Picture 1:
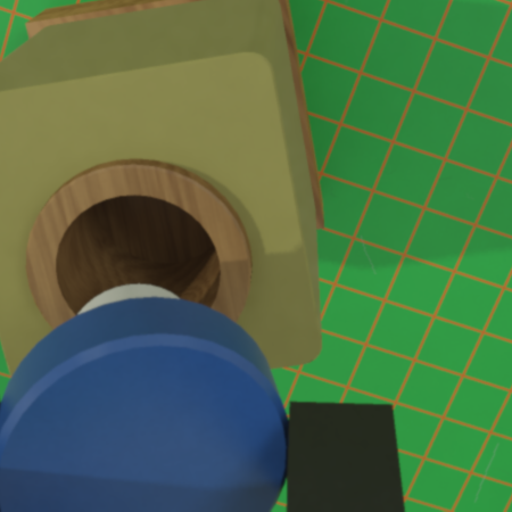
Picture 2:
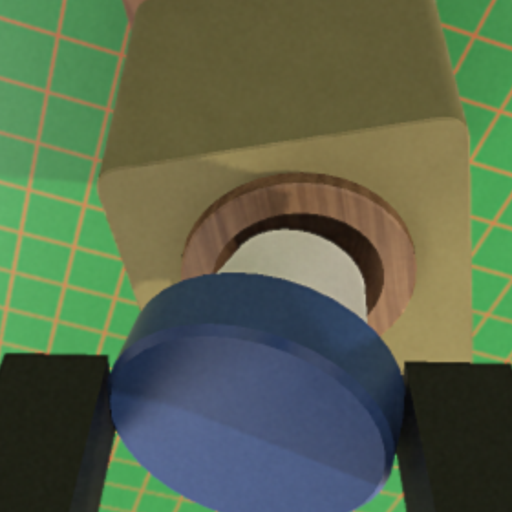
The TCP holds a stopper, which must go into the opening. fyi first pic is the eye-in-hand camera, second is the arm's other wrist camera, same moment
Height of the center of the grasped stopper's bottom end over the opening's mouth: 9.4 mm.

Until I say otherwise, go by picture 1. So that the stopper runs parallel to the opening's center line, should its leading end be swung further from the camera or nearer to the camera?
Nearer

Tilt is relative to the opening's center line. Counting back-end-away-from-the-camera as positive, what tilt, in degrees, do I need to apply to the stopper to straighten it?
5 degrees

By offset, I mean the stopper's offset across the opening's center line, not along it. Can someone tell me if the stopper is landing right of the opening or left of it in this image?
It's landing right of it.

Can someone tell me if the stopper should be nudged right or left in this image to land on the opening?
It should be nudged left.

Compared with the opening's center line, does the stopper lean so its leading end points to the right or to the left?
Left

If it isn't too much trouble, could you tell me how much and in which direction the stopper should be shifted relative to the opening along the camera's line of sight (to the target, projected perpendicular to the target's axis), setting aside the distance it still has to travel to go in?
7 mm toward the camera
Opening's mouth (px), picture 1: (138, 271)
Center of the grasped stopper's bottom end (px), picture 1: (133, 342)
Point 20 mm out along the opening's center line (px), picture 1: (113, 338)
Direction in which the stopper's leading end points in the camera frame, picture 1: [-0.22, -0.25, 0.94]
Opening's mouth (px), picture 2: (297, 282)
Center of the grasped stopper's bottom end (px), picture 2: (296, 285)
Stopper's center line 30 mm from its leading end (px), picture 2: (244, 437)
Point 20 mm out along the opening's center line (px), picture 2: (299, 372)
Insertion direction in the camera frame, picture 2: [0.04, -0.73, 0.68]
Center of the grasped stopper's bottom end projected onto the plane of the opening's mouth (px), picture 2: (295, 245)
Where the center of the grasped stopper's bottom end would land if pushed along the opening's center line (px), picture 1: (143, 311)

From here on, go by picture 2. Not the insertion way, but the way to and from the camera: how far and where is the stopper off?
8 mm too close to the camera

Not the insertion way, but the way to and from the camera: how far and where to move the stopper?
8 mm farther from the camera

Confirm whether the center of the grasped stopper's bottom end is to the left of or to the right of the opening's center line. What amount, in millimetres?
0 mm

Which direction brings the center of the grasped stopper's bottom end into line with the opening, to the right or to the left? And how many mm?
0 mm
